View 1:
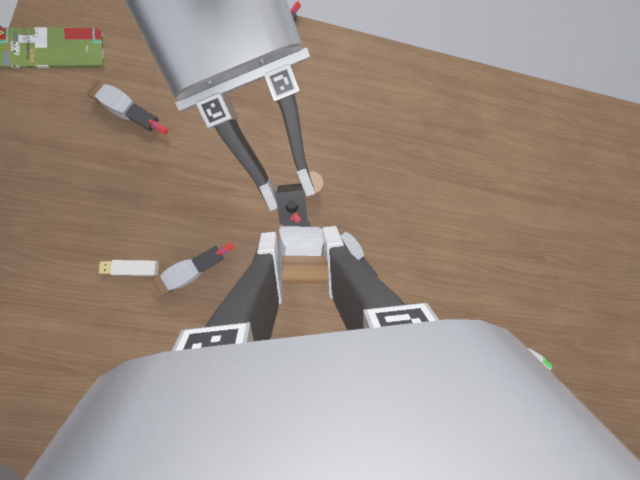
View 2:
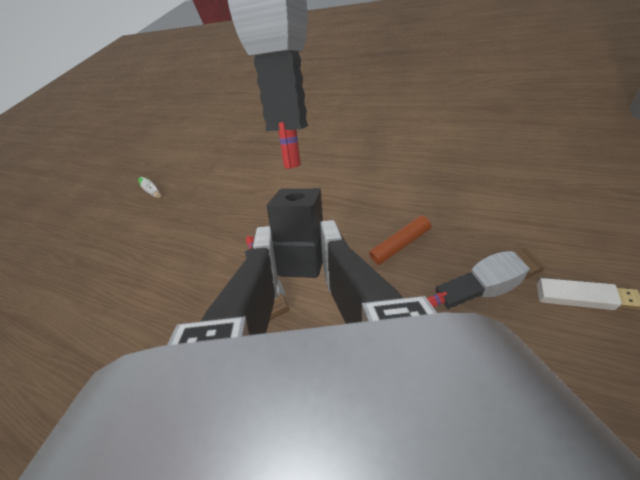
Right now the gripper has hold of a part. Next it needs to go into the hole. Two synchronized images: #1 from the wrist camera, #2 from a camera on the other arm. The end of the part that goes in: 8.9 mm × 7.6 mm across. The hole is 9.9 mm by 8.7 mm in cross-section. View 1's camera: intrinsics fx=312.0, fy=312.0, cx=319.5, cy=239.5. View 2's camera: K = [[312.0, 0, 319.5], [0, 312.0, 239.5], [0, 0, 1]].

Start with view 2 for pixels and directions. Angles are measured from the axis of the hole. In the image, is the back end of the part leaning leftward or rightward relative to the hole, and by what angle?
Leftward, 2°

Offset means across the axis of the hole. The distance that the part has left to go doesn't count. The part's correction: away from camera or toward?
Toward the camera.

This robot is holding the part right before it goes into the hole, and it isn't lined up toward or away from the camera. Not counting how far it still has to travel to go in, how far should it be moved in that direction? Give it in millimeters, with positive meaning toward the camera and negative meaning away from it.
+6 mm
